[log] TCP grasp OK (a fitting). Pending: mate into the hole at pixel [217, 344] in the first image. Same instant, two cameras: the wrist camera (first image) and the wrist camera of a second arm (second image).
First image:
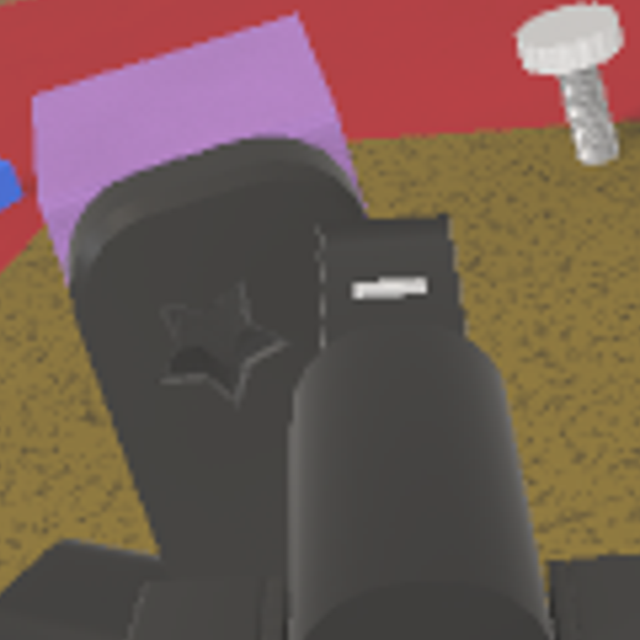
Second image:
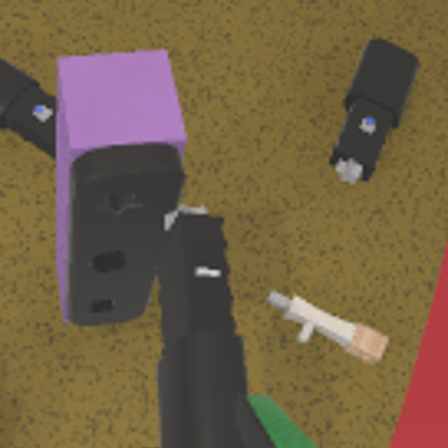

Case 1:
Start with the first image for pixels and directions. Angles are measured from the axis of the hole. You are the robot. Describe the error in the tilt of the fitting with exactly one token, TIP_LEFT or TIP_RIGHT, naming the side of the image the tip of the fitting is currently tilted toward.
TIP_RIGHT
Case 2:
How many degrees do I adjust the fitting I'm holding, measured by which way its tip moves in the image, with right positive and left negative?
-6°
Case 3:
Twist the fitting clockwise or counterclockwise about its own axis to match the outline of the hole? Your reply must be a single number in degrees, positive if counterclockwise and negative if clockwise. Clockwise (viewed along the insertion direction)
12
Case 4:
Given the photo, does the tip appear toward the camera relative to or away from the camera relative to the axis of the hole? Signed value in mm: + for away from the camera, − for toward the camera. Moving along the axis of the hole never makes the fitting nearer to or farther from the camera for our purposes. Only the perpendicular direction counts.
-3
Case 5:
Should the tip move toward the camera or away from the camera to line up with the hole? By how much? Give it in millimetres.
3 mm away
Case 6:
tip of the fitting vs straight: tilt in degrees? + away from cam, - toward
+5°
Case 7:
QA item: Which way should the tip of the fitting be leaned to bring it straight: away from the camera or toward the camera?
The tip should be leaned 5° toward the camera.
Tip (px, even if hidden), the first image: [388, 295]
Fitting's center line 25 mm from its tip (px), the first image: [397, 400]
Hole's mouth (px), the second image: [119, 203]
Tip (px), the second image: [186, 213]
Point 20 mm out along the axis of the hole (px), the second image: [129, 266]
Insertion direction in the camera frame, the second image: [-0.12, -0.90, 0.41]
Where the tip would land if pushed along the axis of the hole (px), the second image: [182, 192]
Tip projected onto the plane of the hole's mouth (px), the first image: [377, 267]
